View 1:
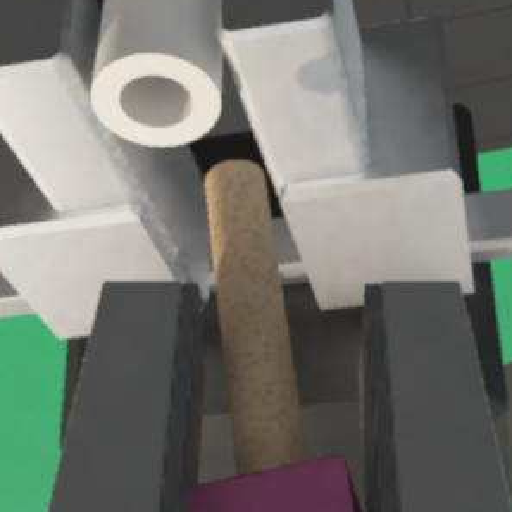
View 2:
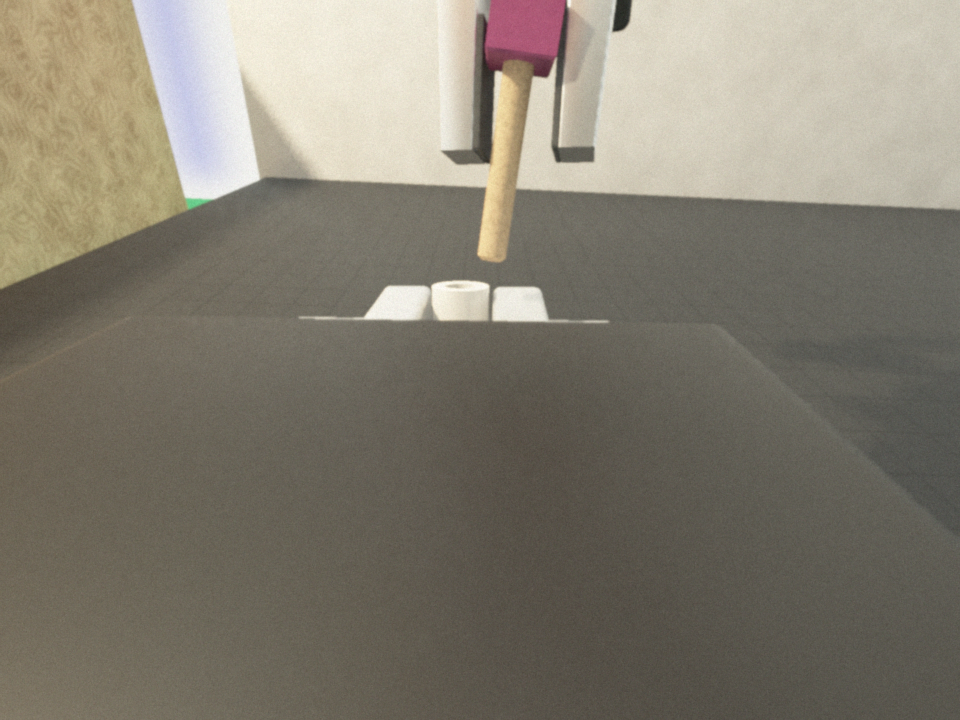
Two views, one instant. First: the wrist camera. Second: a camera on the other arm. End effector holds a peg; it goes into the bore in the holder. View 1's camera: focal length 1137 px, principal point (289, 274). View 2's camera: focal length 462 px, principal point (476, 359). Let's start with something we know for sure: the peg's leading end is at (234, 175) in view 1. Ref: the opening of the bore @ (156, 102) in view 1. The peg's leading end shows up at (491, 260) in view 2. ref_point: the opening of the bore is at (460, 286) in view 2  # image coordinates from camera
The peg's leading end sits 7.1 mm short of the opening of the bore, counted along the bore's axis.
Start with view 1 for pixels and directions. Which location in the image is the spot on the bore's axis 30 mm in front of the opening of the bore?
(133, 330)

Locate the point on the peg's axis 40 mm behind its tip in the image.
(277, 504)

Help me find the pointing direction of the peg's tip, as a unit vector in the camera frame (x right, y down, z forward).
[-0.12, -0.77, 0.63]

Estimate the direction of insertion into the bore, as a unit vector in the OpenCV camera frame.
[0.00, -0.81, 0.59]

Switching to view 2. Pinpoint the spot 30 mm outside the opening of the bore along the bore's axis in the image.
(459, 155)

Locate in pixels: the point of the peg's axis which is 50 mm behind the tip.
(526, 9)

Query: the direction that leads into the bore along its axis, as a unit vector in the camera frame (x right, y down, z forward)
[0.00, 0.95, 0.32]

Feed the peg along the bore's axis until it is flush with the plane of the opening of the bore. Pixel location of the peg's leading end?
(490, 290)

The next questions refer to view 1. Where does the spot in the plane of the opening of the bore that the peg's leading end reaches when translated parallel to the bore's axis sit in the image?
(236, 128)

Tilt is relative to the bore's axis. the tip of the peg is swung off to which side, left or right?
left

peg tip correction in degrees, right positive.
6.8

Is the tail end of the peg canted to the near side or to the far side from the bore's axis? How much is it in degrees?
near side, 3.6 degrees

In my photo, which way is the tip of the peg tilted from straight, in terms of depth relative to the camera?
Away from the camera

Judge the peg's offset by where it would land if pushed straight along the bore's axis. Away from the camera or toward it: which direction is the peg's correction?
Toward the camera.

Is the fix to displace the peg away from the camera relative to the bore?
No
